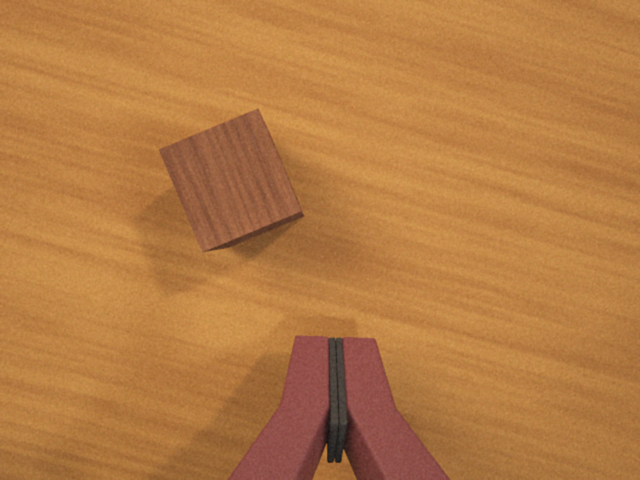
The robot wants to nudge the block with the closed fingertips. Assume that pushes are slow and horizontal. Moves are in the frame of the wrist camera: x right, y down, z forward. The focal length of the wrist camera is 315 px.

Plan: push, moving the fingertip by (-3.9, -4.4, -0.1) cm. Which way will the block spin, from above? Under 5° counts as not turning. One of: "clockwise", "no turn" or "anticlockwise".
clockwise

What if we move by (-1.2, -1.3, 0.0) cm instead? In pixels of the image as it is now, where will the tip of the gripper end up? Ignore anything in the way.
(295, 314)

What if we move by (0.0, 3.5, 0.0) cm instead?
(333, 472)

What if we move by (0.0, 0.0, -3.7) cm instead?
(342, 433)

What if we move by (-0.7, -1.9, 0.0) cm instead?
(310, 296)
